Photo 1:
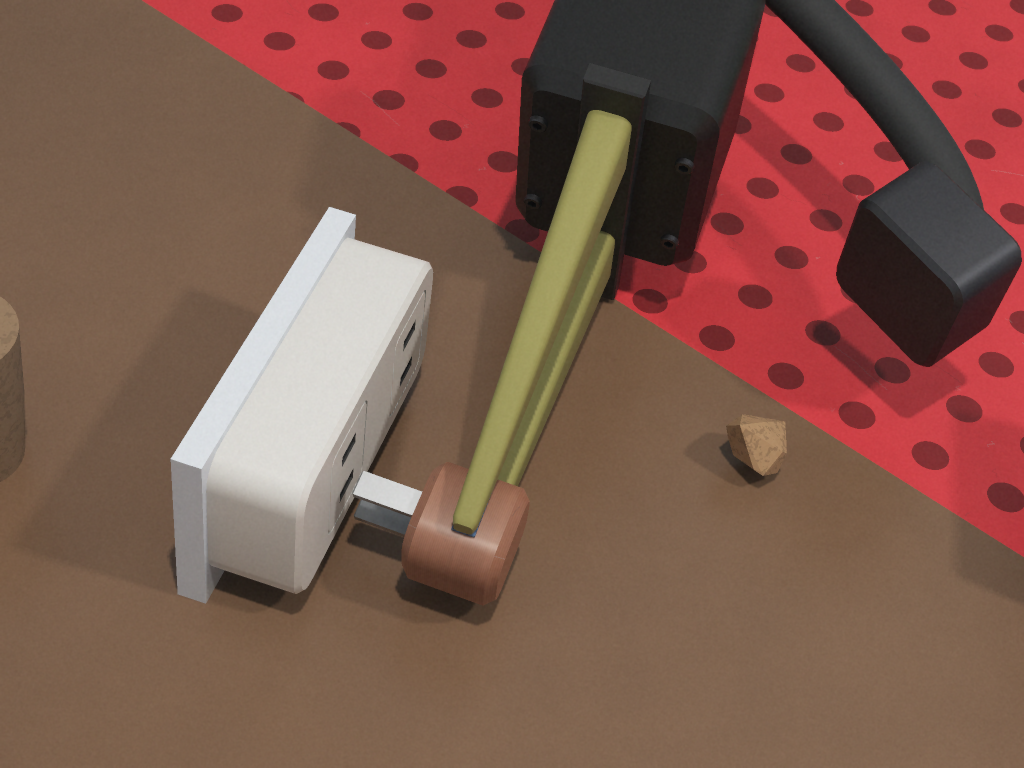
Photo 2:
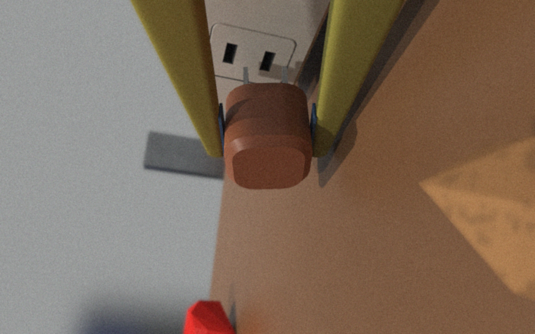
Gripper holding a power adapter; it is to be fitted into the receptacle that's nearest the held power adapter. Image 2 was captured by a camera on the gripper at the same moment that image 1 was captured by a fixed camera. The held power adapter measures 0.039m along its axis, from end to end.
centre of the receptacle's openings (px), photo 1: [347, 467]
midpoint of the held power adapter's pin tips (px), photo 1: [357, 494]
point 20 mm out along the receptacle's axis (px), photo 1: [429, 493]
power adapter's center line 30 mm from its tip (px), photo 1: [478, 538]
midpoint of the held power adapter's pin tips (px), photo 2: [265, 72]
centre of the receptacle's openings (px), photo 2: [248, 57]
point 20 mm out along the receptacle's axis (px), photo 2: [247, 102]
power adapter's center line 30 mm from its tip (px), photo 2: [267, 145]
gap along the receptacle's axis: 3 mm
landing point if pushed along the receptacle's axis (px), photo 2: [265, 65]
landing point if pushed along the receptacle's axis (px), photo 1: [343, 490]
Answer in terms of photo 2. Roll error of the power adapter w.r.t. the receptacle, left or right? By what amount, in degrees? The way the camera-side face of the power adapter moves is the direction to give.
left, 15°
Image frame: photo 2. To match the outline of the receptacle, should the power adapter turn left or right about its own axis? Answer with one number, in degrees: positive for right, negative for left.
15
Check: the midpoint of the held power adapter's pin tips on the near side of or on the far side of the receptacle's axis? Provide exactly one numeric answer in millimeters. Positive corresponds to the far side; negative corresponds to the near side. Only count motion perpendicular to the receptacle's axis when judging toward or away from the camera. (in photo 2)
3
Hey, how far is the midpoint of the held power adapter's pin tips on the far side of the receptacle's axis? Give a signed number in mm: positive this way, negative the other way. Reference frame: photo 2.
3
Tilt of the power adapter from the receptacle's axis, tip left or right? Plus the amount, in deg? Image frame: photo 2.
left, 2°
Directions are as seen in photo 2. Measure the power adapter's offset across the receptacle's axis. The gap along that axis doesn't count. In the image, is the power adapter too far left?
No
